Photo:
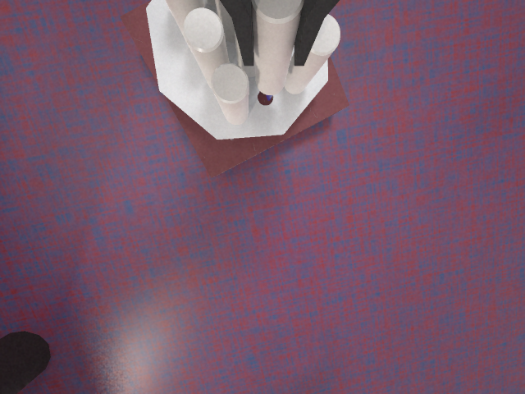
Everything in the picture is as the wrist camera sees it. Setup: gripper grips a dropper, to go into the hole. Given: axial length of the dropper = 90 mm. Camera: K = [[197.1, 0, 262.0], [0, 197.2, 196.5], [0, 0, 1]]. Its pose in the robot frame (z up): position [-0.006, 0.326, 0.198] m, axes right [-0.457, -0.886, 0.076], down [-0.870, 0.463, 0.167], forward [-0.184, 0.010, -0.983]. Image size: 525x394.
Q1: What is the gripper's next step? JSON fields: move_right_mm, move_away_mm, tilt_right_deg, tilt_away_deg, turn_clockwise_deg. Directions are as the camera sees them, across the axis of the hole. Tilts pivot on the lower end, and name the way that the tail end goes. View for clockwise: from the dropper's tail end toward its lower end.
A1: {"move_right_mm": -3.1, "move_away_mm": 1.1, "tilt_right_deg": 6, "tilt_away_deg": -4, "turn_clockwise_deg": 0}
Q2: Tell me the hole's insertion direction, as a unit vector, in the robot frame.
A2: [0.00, 0.00, -1.00]
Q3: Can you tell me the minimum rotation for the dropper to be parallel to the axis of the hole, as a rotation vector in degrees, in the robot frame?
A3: [1, -7, 0]
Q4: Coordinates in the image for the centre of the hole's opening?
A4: (265, 97)
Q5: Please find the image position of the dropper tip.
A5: (268, 99)
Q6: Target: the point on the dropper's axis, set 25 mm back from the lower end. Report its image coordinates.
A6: (270, 83)
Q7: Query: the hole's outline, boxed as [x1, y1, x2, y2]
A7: [257, 88, 273, 105]
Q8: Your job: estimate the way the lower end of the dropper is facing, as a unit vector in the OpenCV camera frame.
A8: [0.00, -0.07, 1.00]
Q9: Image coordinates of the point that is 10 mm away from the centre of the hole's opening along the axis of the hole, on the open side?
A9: (266, 92)
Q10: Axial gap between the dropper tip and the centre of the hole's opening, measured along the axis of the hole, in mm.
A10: 1.9 mm
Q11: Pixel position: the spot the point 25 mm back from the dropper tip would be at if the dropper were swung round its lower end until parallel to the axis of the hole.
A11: (272, 87)
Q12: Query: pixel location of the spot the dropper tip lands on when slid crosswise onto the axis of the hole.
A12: (265, 96)
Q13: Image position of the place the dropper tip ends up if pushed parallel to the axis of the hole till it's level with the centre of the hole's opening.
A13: (268, 99)
